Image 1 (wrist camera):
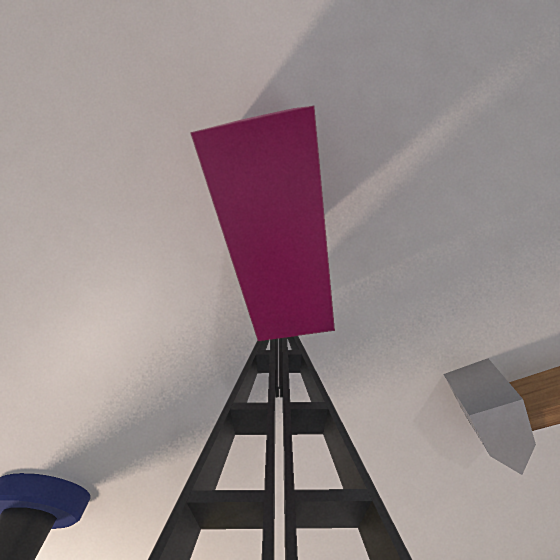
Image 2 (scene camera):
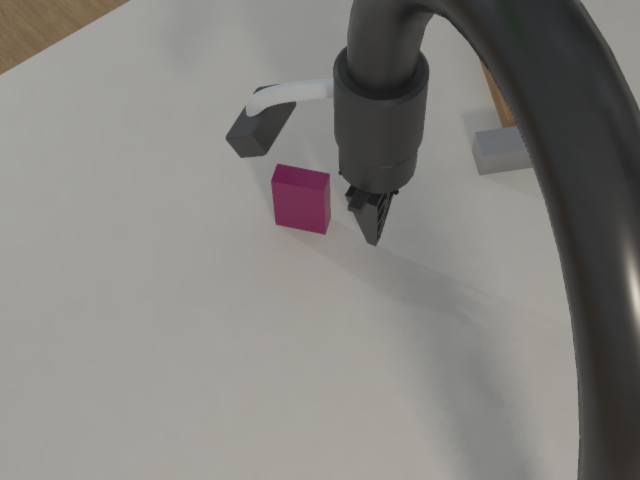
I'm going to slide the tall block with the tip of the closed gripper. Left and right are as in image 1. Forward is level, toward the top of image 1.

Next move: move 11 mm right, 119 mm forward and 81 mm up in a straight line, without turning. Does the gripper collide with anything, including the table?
Yes.
